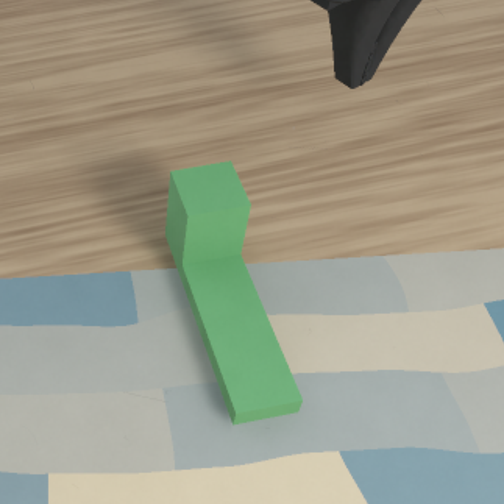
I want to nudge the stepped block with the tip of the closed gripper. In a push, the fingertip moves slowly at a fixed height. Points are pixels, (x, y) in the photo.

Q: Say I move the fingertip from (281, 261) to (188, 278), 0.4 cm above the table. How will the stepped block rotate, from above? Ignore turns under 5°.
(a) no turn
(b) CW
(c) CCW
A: c
